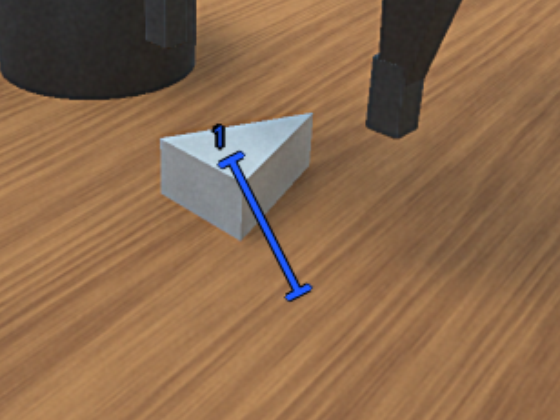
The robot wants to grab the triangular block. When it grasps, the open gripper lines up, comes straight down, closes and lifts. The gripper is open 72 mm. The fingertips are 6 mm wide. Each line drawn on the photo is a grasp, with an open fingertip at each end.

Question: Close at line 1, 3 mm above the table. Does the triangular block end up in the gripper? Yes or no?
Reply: Yes
